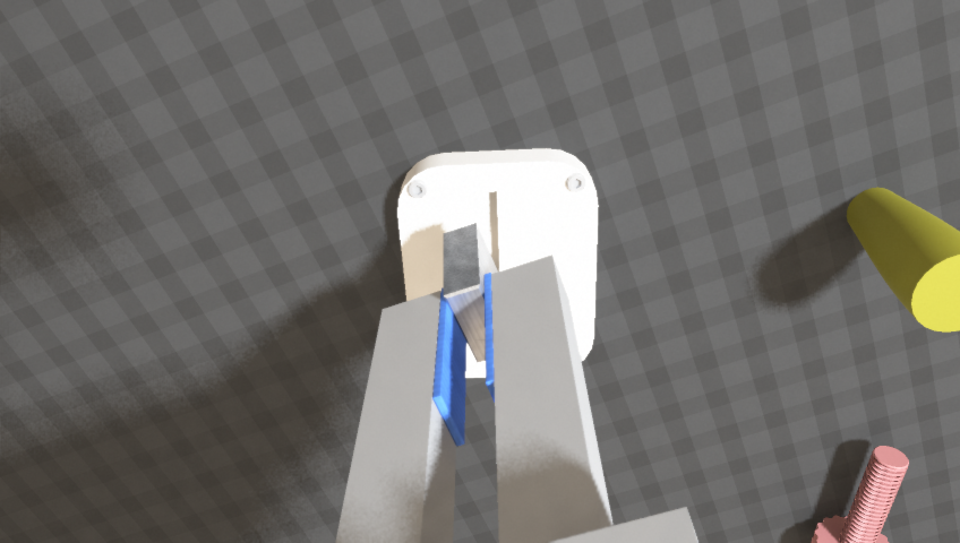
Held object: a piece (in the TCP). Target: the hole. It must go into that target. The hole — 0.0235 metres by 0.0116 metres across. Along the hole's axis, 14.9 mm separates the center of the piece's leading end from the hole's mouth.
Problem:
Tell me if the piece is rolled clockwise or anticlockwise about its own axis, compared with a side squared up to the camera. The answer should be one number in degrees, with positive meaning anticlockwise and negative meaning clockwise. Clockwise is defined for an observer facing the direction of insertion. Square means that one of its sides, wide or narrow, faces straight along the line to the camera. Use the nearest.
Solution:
18
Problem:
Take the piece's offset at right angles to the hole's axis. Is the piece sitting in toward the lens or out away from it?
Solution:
in
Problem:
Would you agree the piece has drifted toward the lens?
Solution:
Yes
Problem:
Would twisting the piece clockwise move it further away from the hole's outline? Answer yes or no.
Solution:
No
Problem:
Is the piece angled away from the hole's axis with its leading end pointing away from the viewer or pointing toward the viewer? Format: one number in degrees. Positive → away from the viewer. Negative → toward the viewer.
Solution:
-7
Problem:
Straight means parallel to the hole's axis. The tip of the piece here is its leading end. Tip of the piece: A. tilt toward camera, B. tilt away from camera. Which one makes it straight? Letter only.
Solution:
B
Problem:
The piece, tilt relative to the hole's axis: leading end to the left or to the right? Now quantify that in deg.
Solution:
2° left
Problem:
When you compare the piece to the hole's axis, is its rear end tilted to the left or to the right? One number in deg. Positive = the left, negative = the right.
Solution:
-2
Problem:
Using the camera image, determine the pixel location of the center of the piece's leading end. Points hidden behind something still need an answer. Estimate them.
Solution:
(475, 259)
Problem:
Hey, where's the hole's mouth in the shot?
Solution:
(475, 235)
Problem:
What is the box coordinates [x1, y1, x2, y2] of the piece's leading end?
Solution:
[446, 223, 502, 293]
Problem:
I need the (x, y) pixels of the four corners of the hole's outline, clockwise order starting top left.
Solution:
(449, 193), (496, 191), (500, 275), (454, 277)
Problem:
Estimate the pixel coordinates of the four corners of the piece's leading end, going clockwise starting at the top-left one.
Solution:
(446, 233), (474, 223), (502, 285), (475, 293)
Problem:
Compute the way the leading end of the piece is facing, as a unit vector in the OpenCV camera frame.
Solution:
[-0.03, -0.58, 0.81]
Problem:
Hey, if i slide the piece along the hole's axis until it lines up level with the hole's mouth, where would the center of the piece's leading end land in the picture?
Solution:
(475, 231)
